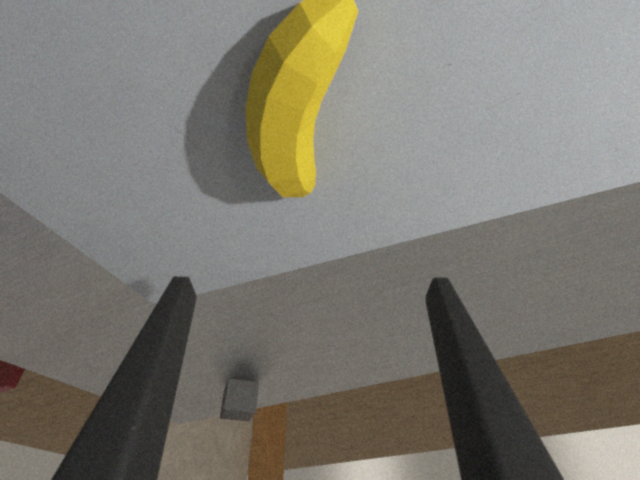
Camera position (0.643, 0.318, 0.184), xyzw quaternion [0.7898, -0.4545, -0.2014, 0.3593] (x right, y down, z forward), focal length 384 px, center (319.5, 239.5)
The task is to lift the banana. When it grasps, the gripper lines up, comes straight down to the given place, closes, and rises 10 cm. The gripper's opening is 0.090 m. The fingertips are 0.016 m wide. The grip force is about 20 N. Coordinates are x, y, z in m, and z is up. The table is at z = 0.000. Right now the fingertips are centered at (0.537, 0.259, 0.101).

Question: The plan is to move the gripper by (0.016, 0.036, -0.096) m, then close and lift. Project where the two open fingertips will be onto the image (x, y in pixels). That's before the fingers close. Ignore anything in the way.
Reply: (169, 83) and (356, 86)

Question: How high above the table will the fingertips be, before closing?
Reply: 0.005 m

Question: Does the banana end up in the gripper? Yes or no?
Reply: Yes
